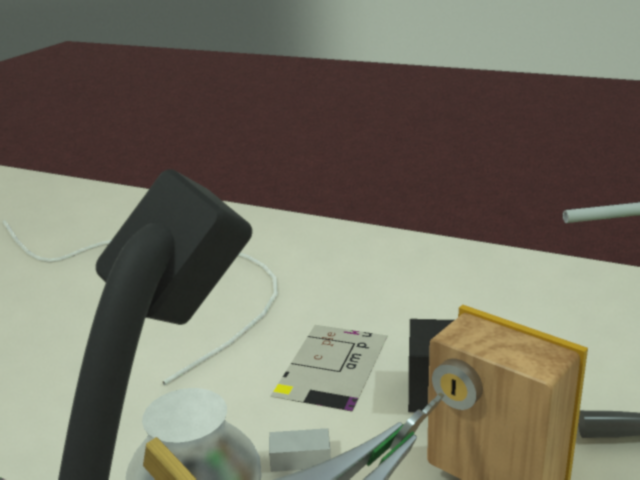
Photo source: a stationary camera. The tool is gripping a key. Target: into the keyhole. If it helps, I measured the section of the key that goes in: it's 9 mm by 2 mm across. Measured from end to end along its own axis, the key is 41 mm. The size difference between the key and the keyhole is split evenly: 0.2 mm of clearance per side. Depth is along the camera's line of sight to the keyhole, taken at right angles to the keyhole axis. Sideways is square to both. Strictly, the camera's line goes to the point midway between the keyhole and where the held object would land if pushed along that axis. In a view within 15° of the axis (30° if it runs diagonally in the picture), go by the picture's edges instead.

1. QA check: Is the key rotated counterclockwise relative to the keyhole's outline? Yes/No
No
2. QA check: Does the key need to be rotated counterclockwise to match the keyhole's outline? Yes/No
Yes
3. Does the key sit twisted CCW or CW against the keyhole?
It sits twisted 21° CW.
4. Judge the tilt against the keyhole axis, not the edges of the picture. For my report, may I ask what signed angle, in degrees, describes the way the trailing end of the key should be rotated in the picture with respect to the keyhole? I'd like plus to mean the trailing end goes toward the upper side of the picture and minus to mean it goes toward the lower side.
+2°
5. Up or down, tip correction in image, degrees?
Down 2°
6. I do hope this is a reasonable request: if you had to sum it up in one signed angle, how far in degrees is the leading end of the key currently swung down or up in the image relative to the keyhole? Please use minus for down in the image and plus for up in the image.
+2°
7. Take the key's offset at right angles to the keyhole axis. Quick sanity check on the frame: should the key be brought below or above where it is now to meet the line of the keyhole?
Below
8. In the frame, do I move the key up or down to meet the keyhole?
down
